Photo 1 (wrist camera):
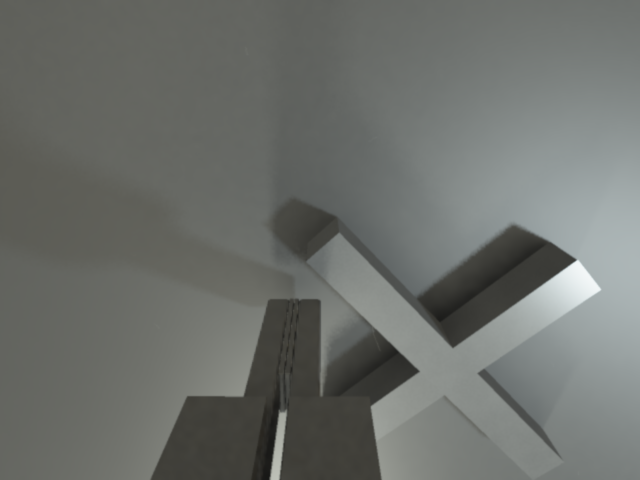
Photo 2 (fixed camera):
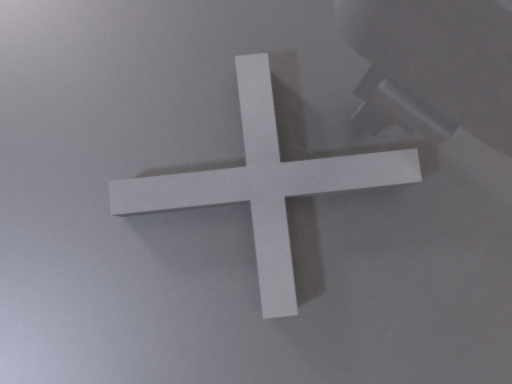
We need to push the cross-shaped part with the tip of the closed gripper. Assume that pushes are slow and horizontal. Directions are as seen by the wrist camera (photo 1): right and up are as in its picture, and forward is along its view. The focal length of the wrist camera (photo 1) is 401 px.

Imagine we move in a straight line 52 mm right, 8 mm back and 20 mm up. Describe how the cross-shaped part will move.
It slides, and turns clockwise by about 35° (seen from above).

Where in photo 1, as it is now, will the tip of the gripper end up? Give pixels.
(449, 259)

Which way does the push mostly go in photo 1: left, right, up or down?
right

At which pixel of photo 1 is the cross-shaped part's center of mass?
(442, 357)
